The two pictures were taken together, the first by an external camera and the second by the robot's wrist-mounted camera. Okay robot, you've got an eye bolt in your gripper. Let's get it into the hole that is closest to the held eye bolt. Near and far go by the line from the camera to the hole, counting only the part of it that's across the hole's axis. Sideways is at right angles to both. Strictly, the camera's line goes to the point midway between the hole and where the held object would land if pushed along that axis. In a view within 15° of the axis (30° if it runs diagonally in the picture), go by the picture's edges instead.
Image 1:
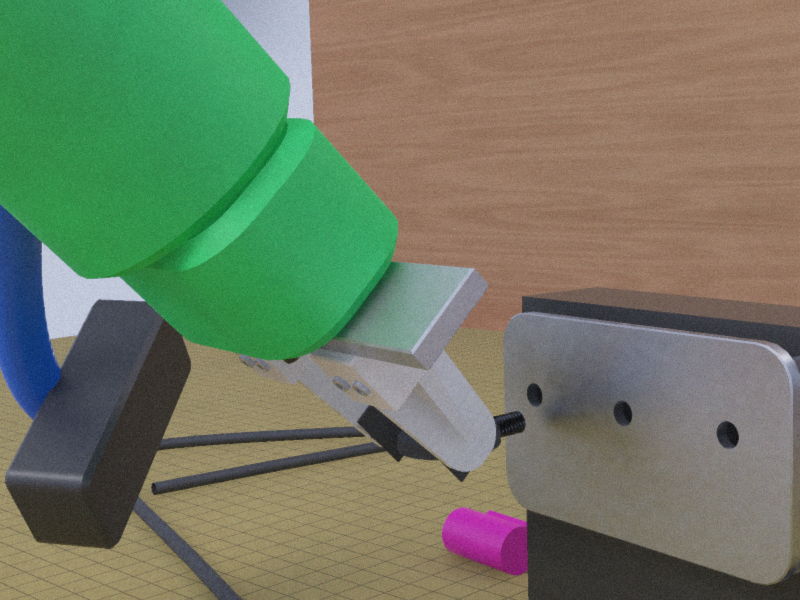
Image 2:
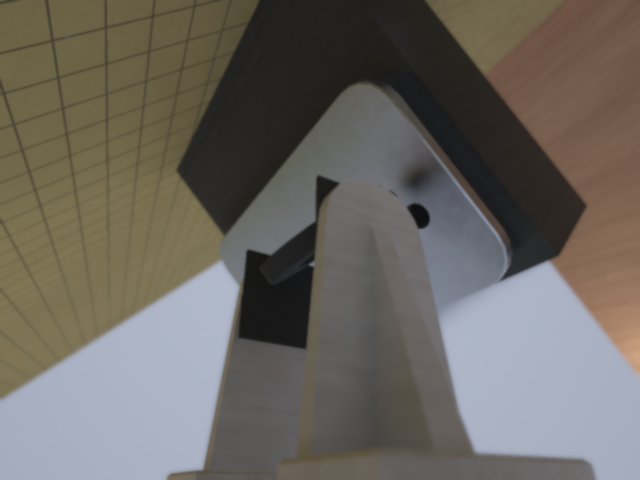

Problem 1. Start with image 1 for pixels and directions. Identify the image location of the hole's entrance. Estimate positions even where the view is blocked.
(534, 395)
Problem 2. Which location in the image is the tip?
(519, 421)
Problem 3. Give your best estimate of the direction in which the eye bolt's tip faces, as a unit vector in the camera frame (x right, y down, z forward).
[0.86, -0.15, 0.50]
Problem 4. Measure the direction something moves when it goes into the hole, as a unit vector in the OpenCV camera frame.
[0.82, -0.09, 0.57]
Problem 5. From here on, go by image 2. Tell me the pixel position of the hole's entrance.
(417, 216)
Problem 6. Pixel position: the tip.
(387, 202)
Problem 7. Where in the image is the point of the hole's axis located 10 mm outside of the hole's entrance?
(394, 234)
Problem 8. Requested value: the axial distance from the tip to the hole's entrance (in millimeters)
5 mm
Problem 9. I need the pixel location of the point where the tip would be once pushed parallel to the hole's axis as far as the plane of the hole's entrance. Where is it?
(400, 193)
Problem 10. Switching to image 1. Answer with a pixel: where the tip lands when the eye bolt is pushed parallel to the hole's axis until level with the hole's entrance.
(534, 418)
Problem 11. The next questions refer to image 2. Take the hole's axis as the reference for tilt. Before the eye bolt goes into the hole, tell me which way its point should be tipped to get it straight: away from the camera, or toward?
Toward
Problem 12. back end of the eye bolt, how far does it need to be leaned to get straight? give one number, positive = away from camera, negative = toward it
+4°
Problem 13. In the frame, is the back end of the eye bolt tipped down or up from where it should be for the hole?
up
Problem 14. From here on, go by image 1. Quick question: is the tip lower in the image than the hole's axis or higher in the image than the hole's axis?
lower
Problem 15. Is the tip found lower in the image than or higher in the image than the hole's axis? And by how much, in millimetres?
lower, 6 mm
